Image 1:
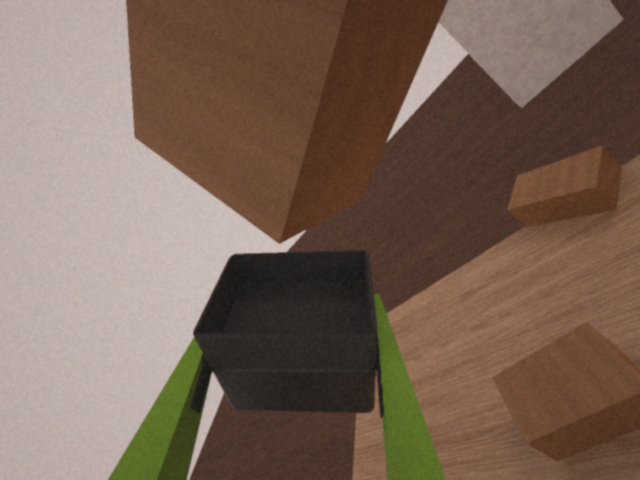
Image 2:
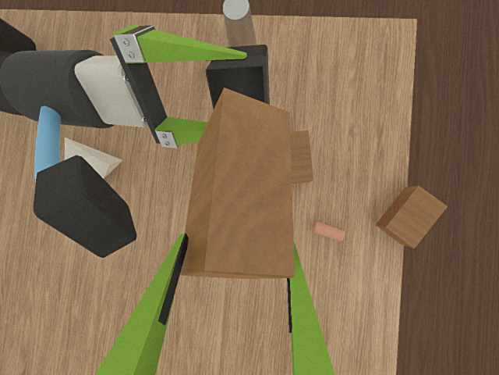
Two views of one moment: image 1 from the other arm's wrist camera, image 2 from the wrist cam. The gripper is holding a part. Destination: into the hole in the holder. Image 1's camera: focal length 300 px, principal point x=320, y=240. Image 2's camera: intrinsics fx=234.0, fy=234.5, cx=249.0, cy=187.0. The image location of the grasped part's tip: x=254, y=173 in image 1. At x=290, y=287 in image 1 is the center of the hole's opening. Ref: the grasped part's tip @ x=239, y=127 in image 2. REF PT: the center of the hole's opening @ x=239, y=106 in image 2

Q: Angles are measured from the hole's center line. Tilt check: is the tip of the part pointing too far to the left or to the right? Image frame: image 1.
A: left
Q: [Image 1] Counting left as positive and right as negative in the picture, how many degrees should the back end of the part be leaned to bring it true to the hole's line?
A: 21°
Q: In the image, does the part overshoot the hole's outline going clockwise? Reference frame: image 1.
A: Yes.
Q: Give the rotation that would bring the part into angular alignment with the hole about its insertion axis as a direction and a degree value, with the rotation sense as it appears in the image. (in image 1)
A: anticlockwise 32 deg
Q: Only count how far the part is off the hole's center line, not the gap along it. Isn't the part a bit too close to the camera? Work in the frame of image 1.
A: No
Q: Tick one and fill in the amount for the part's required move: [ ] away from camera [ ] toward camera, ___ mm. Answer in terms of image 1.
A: Toward camera, 6.8 mm
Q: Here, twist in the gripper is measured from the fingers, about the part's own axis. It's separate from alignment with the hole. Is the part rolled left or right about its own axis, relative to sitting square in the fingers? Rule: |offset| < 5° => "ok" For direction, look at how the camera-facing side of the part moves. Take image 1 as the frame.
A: left
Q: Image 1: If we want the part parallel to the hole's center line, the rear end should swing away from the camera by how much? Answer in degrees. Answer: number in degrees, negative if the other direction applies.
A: 6
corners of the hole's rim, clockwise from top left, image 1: x=232, y=254, x=365, y=251, x=373, y=333, x=195, y=333
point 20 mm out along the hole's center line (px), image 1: x=280, y=237
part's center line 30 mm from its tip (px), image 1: x=278, y=46
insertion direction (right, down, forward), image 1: [0.09, 0.81, 0.58]
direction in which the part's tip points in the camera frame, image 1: [-0.29, 0.77, 0.56]
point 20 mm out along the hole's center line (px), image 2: x=235, y=120
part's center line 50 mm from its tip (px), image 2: x=233, y=211
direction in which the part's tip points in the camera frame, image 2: [0.04, -0.92, 0.39]
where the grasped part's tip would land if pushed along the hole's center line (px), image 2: x=246, y=98
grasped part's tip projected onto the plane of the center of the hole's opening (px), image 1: x=277, y=276
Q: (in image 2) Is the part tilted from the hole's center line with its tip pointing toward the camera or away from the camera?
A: toward
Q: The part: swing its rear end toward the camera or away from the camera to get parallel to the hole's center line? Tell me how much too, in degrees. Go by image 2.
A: toward, 20°
